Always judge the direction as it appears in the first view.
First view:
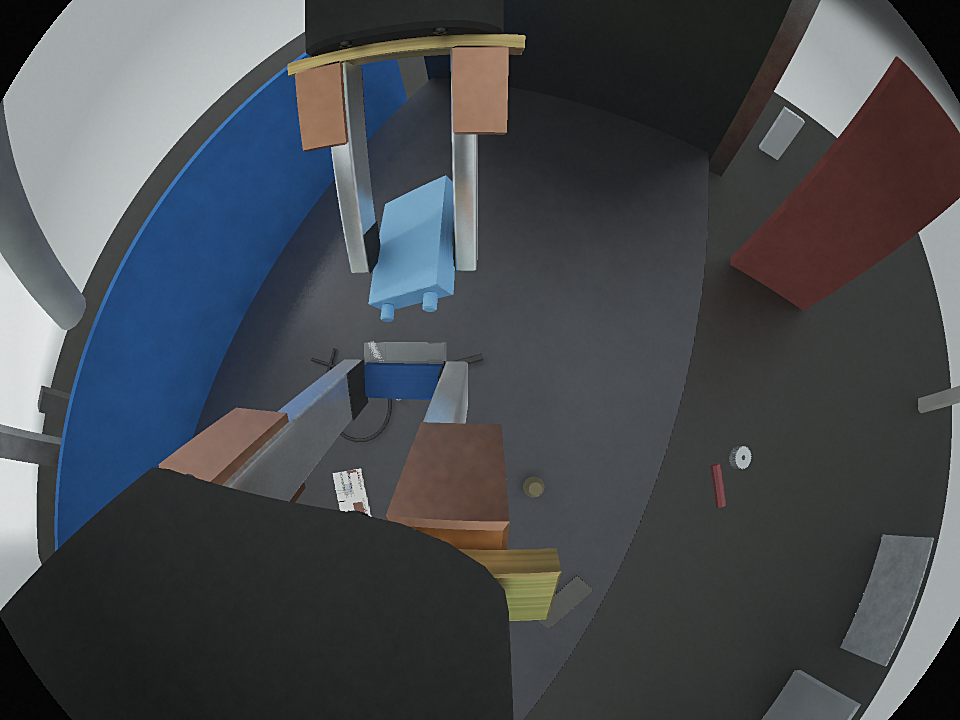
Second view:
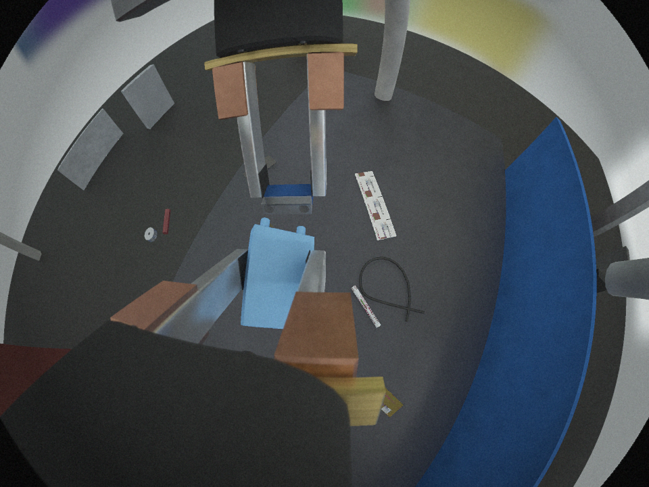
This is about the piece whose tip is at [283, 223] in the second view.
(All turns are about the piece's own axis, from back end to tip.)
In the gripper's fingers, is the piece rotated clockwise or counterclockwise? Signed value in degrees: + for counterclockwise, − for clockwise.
29.9
